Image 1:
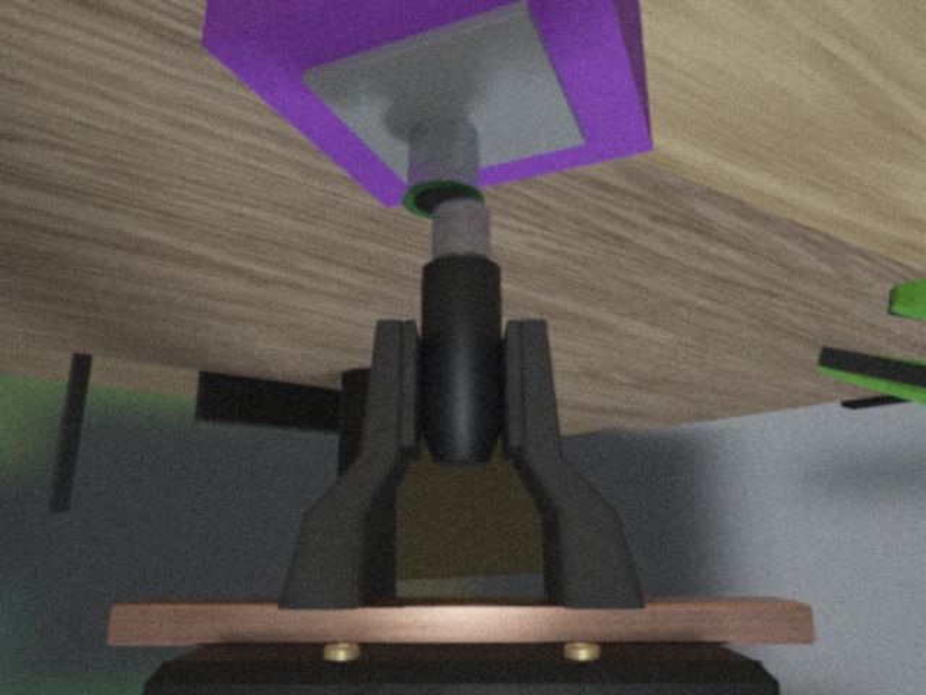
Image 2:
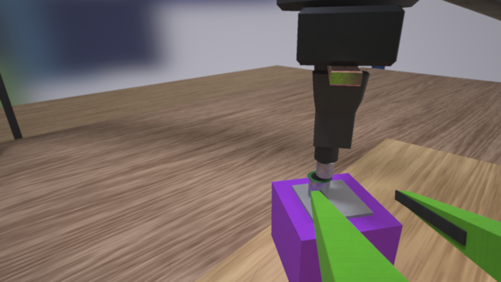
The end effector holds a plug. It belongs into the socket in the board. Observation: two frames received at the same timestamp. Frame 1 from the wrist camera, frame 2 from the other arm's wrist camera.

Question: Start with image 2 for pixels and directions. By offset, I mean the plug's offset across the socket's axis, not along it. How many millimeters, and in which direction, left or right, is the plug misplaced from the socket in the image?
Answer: 3.0 mm, right

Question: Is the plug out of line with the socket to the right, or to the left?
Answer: right

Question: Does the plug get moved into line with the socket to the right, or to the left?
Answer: left

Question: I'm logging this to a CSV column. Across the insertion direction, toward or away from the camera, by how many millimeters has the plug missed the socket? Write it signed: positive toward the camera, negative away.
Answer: 3.5
